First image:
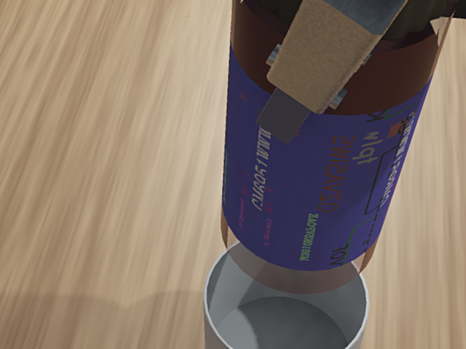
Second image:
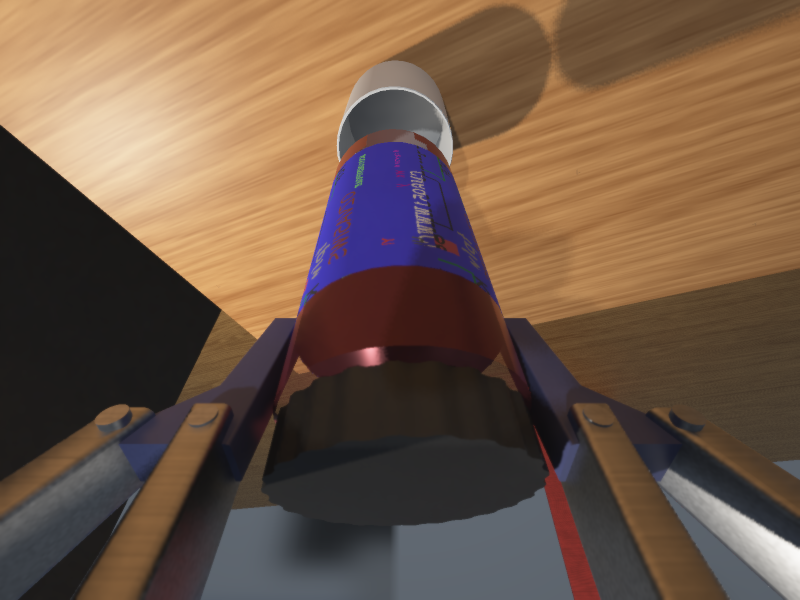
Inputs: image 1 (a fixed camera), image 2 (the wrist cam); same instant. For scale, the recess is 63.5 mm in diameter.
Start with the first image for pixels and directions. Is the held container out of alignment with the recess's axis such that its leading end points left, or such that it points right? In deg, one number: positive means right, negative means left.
-2
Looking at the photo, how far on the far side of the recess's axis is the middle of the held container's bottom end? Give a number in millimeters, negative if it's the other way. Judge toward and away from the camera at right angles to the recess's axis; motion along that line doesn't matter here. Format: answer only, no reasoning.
-0.7
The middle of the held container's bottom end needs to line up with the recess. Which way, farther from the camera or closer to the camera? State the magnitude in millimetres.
Farther, 0.7 mm
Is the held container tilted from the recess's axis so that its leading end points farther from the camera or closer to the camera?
Farther
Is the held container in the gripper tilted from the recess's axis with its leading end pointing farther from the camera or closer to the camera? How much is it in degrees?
Farther, 3°
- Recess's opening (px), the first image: x=286, y=295
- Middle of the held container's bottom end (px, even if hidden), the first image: x=298, y=228
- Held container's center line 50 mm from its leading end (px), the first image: x=315, y=137
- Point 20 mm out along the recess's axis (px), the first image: x=289, y=267
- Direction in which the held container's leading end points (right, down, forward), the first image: [-0.04, 0.61, 0.79]
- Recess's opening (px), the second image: x=395, y=154
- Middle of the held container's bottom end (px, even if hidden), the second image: x=393, y=191
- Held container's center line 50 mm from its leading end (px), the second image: x=396, y=254
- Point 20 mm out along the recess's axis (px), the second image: x=394, y=170
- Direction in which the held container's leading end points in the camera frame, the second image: [-0.03, -0.70, 0.71]
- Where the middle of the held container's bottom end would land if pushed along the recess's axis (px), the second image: x=395, y=150
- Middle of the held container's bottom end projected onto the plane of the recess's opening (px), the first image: x=290, y=297
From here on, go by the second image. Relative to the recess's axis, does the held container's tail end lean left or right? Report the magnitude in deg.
Right, 2°
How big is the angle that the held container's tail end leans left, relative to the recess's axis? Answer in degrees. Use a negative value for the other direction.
-2
